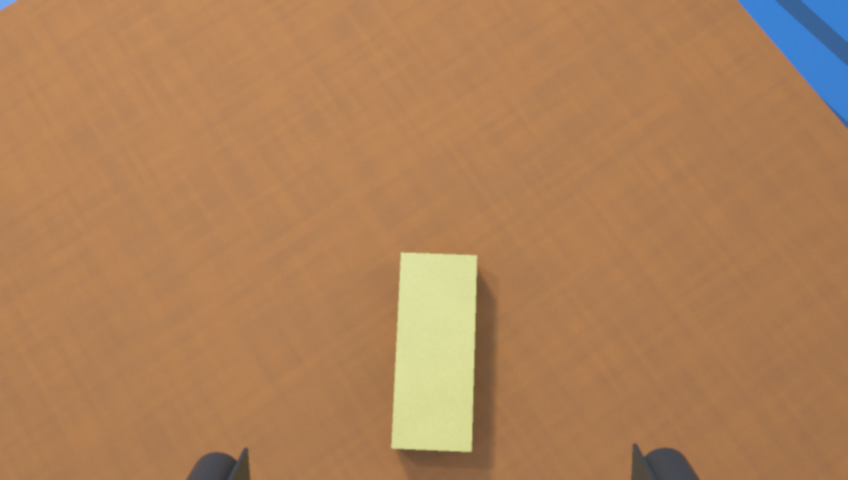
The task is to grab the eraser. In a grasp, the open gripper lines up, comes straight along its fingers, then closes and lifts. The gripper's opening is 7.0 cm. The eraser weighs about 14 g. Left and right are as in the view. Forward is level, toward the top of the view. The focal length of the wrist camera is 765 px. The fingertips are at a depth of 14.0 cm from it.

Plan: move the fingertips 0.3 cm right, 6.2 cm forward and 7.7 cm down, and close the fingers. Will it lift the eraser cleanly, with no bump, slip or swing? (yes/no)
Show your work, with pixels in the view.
Open fingertips: (331, 237) and (564, 234)
Their height above the table: 2.1 cm
Way in: clear.
Between the pads: nothing. They close 1.3 cm to the side of it.
Answer: no

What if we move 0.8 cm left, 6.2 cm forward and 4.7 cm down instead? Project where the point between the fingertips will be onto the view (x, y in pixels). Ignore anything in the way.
(407, 209)

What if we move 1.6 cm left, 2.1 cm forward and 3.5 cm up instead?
(326, 335)

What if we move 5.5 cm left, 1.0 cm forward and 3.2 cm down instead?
(199, 415)
